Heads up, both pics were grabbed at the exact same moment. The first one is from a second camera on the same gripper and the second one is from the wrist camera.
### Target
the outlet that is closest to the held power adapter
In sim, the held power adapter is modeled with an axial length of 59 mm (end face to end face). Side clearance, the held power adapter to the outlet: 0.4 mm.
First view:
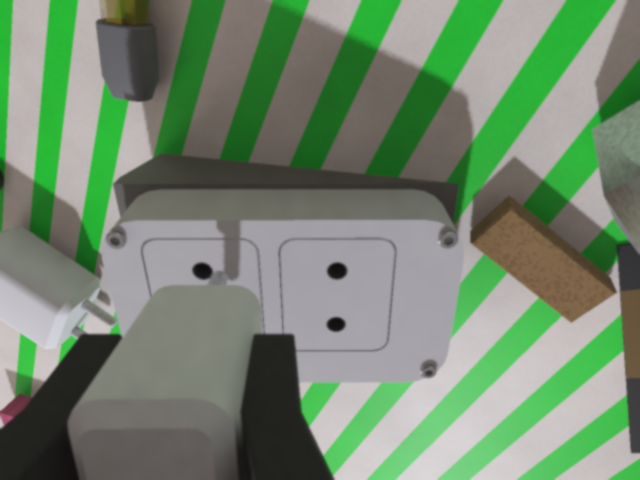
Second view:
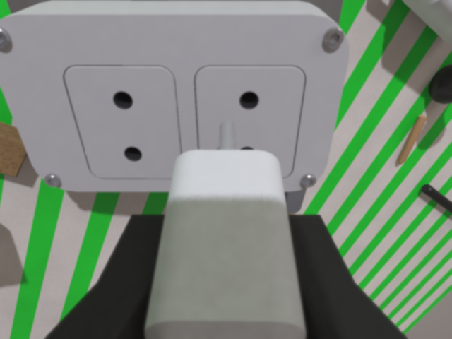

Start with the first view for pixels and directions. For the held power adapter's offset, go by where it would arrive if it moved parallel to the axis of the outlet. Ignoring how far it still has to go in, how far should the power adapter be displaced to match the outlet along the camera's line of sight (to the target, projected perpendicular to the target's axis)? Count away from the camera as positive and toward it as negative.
+5.0 mm
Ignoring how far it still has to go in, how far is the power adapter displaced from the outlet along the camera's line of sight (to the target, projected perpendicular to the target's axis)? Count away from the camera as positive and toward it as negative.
-5.0 mm
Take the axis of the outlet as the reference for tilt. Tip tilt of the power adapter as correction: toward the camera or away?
As correction, the tip should be tilted 8° toward the camera.
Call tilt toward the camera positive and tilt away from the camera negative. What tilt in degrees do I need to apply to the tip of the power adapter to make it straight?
+8°
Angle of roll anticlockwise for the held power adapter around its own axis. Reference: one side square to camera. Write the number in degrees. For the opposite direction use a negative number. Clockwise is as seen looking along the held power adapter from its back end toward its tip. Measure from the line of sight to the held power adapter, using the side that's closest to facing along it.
22
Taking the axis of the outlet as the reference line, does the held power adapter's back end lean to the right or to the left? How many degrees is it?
left, 2 degrees
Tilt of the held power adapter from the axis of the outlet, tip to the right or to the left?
right
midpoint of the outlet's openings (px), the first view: (206, 298)
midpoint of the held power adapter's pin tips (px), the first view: (222, 309)
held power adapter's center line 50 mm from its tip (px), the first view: (170, 450)
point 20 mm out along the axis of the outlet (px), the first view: (190, 345)
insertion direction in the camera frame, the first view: [0.00, -0.49, 0.87]
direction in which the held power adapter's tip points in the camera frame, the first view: [-0.01, -0.35, 0.94]
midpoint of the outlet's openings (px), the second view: (247, 128)
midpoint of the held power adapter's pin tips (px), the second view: (227, 151)
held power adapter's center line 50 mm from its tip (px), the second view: (225, 321)
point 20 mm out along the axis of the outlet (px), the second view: (251, 164)
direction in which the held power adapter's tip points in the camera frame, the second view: [0.01, -0.69, 0.72]
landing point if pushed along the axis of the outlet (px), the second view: (227, 137)
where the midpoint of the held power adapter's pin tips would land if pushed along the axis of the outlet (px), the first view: (227, 290)
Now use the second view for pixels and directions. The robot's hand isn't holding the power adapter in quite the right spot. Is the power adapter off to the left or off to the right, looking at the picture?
It's off to the left.
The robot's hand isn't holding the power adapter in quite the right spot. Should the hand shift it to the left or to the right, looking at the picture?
It should shift it to the right.
